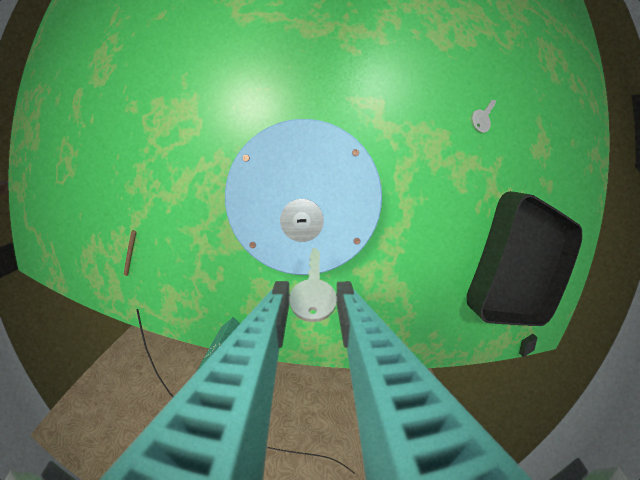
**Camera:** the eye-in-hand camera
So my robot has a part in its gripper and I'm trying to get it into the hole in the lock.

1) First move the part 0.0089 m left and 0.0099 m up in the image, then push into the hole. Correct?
Not yet. Swing the part's rear end 30 degrees up in the image, pivoting on its tip. Turn it 3 degrees counterclockwise, as seen from its rear end. Then make that move, and push it straight in.

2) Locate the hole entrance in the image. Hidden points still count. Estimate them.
(301, 220)

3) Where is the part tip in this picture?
(314, 249)

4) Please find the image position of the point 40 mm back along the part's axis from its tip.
(312, 311)

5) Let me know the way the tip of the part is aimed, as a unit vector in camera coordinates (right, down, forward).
[0.00, -0.70, 0.71]

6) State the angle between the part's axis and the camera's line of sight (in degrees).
47 degrees

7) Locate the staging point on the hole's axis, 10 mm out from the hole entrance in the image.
(300, 223)

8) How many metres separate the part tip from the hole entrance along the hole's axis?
Can't tell exactly from nearly end-on: about 0.0220 to 0.0400 m. A look from the side would help.

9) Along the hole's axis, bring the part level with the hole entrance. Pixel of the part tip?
(314, 234)

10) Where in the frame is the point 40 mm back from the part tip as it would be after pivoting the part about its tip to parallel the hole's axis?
(313, 276)

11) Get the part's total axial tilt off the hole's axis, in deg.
30 degrees
